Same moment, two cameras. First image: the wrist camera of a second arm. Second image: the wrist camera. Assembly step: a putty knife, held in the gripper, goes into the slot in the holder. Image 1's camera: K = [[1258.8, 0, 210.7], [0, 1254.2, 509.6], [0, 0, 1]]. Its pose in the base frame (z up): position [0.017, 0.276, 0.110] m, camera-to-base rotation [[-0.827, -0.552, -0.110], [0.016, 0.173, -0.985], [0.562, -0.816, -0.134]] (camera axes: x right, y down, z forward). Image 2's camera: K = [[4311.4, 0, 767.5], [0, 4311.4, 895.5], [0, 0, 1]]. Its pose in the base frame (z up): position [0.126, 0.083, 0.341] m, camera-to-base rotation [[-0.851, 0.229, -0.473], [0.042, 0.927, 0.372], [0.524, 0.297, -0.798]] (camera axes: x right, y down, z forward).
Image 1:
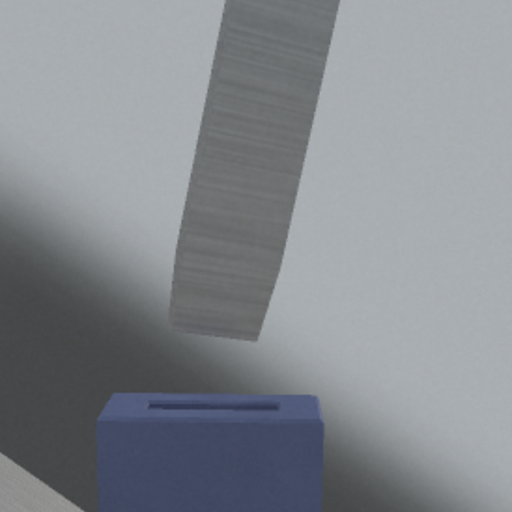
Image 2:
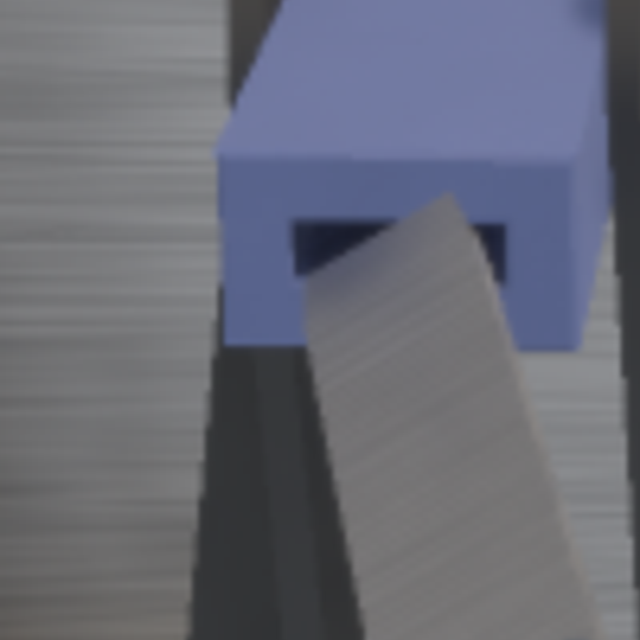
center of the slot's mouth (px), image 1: (212, 405)
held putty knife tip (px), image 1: (212, 335)
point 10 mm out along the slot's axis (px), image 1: (213, 308)
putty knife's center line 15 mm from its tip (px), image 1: (243, 191)
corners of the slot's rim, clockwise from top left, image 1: (149, 400), (277, 402), (277, 409), (146, 408)
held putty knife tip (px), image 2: (382, 240)
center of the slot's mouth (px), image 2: (398, 253)
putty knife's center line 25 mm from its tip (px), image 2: (420, 389)
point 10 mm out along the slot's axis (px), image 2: (379, 310)
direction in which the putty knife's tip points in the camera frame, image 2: [-0.16, -0.46, 0.87]
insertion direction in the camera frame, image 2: [0.04, -0.47, 0.88]
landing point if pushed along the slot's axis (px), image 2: (394, 203)
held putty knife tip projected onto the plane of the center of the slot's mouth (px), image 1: (212, 399)
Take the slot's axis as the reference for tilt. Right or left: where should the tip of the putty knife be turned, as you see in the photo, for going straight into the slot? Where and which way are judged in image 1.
right
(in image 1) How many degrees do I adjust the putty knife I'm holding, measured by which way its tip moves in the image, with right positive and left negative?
12°
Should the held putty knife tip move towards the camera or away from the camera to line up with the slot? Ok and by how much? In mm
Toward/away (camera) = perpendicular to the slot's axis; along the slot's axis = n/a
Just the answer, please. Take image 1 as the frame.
3 mm towards
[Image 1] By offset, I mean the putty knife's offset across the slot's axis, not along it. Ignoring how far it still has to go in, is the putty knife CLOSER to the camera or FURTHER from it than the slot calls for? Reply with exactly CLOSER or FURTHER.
FURTHER
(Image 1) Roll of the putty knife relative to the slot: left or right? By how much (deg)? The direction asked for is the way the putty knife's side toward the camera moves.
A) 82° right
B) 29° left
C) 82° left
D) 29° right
D
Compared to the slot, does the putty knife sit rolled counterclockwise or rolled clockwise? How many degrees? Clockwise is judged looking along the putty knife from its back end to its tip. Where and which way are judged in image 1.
29° counterclockwise
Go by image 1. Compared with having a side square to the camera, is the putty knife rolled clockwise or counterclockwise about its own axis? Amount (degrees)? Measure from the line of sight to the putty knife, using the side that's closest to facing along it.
29° counterclockwise
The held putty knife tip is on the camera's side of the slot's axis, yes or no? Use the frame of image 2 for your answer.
yes
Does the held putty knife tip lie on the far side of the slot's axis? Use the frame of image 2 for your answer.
no
